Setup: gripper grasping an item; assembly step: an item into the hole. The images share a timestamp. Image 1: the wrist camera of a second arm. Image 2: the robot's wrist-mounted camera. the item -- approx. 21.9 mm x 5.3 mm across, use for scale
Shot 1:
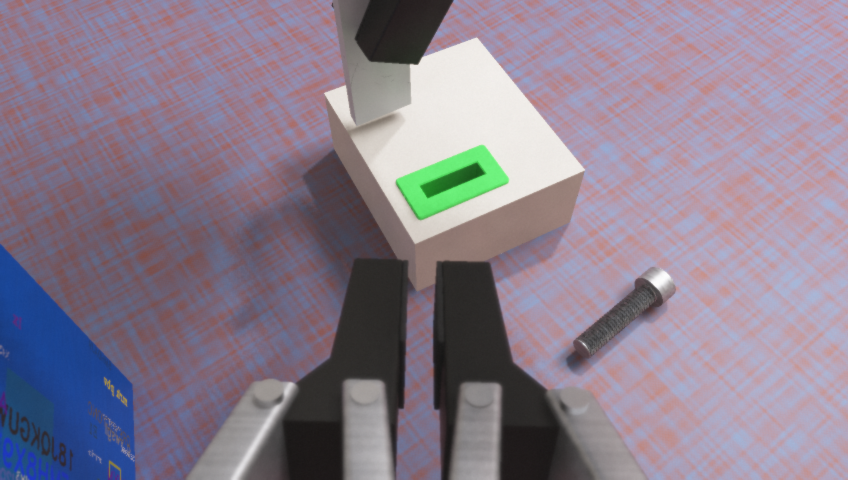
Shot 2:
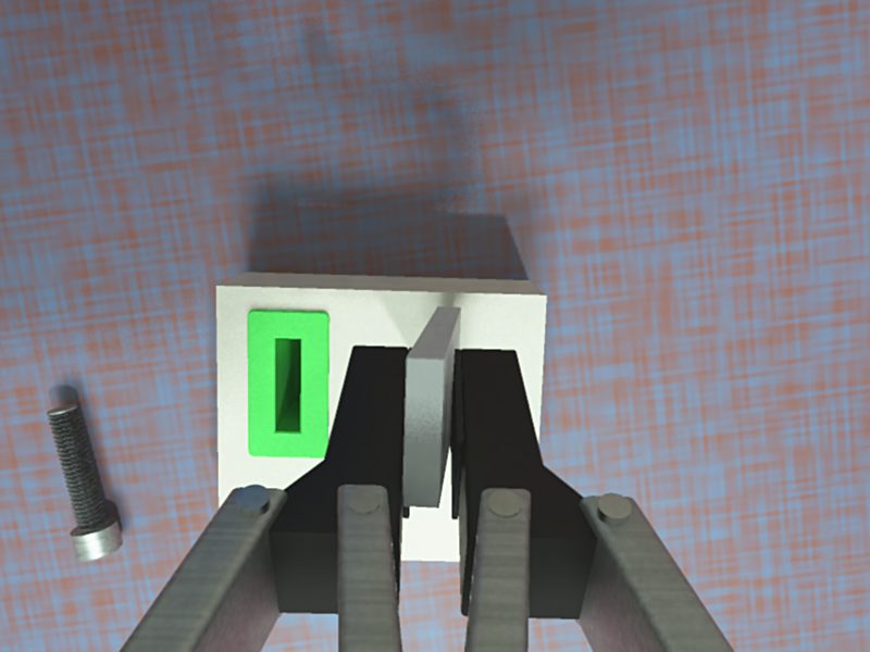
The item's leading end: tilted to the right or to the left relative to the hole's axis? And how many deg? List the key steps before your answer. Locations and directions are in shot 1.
Leading end at x=381, y=110
20 mm back along its center line: x=377, y=72
If it were straight, that would be at x=377, y=68
The difference has a component of 0.0 px to the right
At about 2.96 px/mm, that's 0.0 / 2.96 = 0.0 mm
Its rear end leans asin(0.0 / 20) = 0° that way
Answer: 0°

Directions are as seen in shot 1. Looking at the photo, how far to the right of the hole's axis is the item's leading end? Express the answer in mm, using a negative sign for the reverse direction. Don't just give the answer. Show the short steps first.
Leading end at x=381, y=110, hole at x=452, y=179
Gap along the axis ≈ 4.0 mm
Pushed straight in, it lands at x=381, y=117
Its miss has a component of 68.8 px to the left
Scale that way ≈ 2.82 px/mm
Offset = 68.8 / 2.82 = 24.4 mm
Answer: -24.4

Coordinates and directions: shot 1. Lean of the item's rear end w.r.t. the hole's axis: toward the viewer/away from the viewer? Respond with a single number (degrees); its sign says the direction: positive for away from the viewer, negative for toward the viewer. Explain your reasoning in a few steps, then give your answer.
If it were straight, the item would be seen about 44° from end-on
It's seen about 39° from end-on
Its rear end leans 44 - 39 = 5° toward the viewer, so its leading end points away from the viewer
Answer: -5

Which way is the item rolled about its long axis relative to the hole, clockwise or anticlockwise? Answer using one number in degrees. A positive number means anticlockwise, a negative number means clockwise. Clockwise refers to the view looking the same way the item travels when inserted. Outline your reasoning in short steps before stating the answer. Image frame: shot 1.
Across its leading end, its midline runs from x=353, y=121 to x=408, y=99
Matched to the hole, that would run from x=353, y=121 to x=408, y=99
So it's rolled about 0°
Answer: 0

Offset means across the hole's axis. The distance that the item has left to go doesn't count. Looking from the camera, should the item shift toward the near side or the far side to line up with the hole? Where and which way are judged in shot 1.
Near side

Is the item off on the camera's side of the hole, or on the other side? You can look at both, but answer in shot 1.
the other side
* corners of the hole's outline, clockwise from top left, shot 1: x=419, y=185, x=476, y=161, x=485, y=173, x=427, y=197
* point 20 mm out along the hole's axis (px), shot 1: x=454, y=140
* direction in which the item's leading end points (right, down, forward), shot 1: [0.01, 0.47, 0.88]
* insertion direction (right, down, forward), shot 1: [0.01, 0.55, 0.84]
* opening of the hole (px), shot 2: x=287, y=385
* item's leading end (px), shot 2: x=447, y=354
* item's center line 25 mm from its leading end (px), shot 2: x=441, y=374
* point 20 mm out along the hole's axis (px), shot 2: x=272, y=408
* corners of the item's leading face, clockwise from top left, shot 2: x=437, y=306, x=461, y=307, x=457, y=401, x=434, y=400
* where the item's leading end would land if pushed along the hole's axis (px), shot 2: x=447, y=350

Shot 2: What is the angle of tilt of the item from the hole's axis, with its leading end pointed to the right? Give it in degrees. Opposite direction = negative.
4

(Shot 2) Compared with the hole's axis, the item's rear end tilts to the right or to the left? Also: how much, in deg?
4° left
